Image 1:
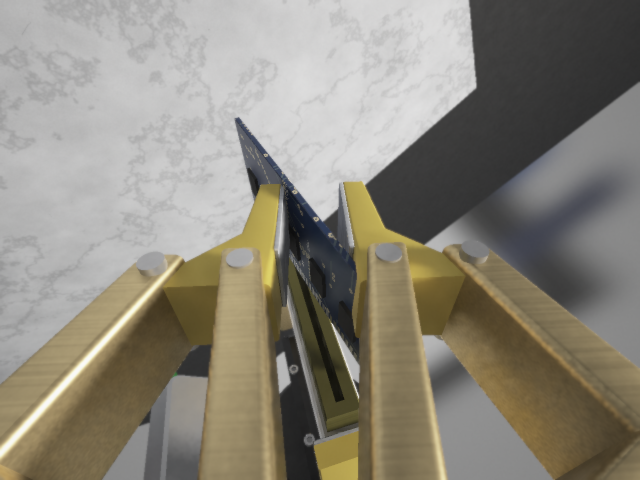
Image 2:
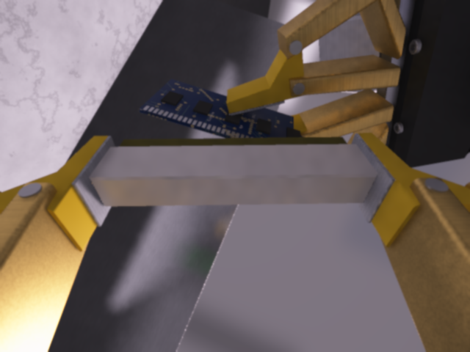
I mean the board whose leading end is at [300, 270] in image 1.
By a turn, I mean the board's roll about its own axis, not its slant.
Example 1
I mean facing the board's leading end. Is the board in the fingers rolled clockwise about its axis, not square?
Yes

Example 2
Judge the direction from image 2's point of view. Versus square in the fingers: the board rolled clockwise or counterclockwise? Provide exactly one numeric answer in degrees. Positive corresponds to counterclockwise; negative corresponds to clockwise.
-28

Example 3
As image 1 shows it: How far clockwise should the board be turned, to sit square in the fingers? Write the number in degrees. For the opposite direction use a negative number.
28
